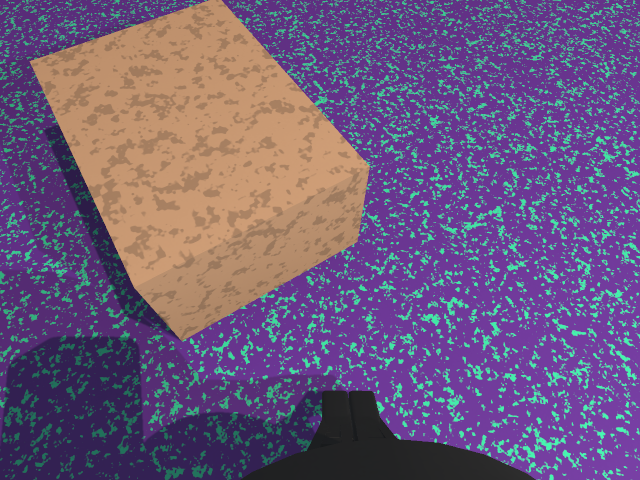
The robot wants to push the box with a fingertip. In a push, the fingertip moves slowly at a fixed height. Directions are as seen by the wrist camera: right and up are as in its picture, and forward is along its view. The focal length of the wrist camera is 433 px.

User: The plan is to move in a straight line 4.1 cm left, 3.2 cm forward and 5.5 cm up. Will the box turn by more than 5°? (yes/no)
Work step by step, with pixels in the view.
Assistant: The push goes from (347, 403) to (239, 234).
In the view, it goes mostly up.
The center of mass is at (201, 156). Projected to the push's height, it's at (209, 180).
The push's line passes through the center of mass.
Pushing up, through the center of mass, slides it with almost no turn.
Answer: no

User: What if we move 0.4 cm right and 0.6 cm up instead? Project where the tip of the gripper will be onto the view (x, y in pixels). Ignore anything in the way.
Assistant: (360, 384)
